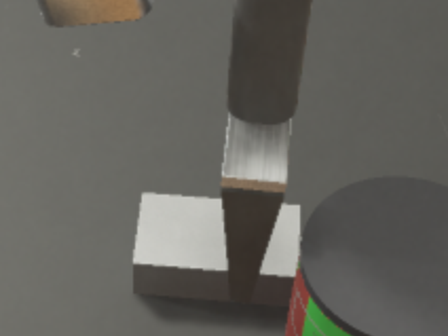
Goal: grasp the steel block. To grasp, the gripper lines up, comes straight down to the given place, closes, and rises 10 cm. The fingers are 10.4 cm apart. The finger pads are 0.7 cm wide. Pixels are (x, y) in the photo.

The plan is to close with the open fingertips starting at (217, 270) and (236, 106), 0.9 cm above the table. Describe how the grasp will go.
A finger hits the steel block on the way in.
